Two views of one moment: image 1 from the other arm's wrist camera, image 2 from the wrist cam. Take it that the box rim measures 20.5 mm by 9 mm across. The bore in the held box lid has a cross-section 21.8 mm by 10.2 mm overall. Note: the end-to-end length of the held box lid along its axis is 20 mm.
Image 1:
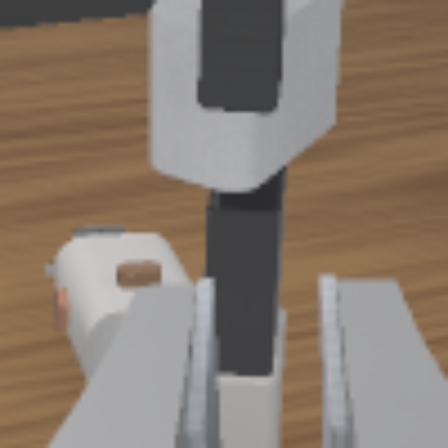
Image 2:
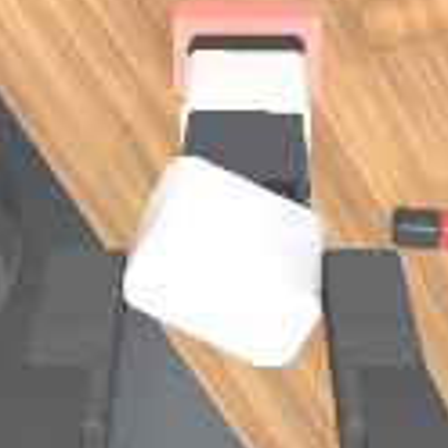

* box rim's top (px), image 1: [248, 180]
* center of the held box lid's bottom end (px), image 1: [244, 141]
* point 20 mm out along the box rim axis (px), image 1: [254, 28]
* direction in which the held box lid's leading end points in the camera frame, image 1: [-0.06, 0.83, 0.56]
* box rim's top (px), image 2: [244, 202]
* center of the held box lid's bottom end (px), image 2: [234, 219]
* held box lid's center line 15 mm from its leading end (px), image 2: [223, 277]
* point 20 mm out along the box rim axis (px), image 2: [243, 278]
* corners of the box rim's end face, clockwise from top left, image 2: [178, 177], [310, 178], [308, 227], [179, 225]
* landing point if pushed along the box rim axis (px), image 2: [235, 199]
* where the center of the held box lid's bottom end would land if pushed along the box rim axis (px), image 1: [243, 184]
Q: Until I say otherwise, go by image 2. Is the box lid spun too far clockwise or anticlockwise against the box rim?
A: clockwise
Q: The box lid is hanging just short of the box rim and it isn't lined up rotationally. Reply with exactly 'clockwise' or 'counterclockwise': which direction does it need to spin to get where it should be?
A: counterclockwise
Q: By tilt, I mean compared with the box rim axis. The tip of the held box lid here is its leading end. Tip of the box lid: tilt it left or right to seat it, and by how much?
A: Left by 5°
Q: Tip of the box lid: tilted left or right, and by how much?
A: Right by 5°
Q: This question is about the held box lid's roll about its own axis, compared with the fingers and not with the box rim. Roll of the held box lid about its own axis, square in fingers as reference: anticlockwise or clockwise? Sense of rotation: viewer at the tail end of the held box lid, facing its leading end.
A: clockwise
